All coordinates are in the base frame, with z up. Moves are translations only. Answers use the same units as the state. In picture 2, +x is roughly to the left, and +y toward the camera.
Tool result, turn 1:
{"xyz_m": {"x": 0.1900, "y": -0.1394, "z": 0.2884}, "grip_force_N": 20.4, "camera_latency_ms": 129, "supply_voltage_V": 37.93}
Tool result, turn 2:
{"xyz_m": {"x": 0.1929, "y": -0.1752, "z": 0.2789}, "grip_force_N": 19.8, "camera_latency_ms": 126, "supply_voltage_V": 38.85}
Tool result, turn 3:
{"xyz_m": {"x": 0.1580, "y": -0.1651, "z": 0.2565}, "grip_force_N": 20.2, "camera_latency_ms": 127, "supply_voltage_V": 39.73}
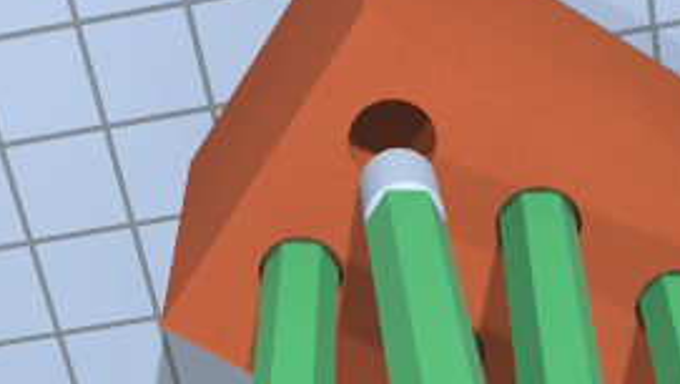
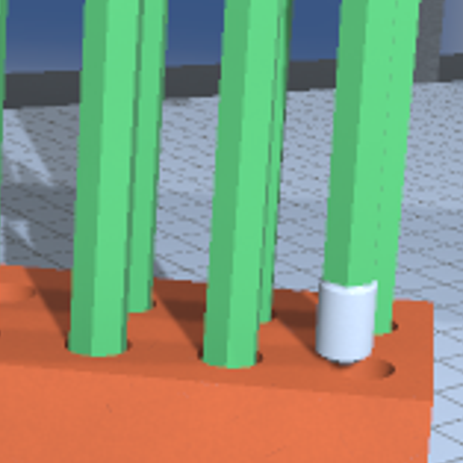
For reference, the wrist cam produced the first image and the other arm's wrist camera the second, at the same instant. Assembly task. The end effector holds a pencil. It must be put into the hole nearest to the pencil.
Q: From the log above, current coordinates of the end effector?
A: {"x": 0.1580, "y": -0.1651, "z": 0.2565}

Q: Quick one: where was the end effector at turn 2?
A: {"x": 0.1929, "y": -0.1752, "z": 0.2789}

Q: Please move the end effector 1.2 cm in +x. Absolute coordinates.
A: {"x": 0.1700, "y": -0.1651, "z": 0.2565}
